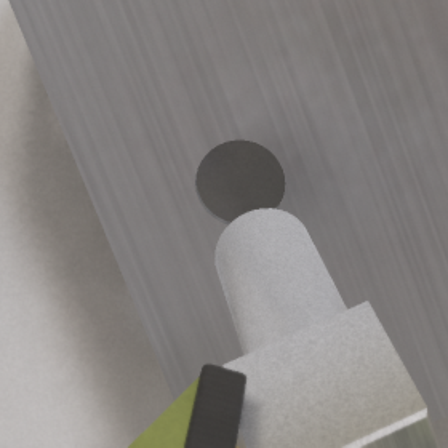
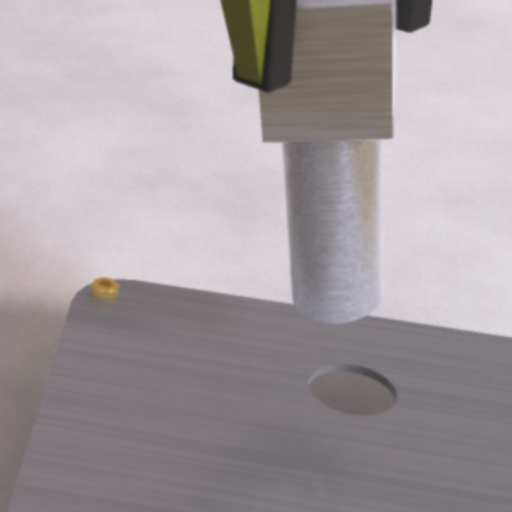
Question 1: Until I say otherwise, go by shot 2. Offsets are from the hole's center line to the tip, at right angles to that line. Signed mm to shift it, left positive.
-5.7 mm
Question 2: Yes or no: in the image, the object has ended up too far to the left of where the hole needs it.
Yes
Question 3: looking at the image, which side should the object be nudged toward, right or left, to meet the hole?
right
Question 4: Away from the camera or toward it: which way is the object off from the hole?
toward
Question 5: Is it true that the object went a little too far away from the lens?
No
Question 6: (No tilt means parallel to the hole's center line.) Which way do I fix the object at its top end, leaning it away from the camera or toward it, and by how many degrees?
Away from the camera, 12°
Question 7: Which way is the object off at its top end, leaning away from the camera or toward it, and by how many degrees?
Toward the camera, 12°
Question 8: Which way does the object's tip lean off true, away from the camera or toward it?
Away
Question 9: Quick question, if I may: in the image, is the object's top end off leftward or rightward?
It is off 10° leftward.
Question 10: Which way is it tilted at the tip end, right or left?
right
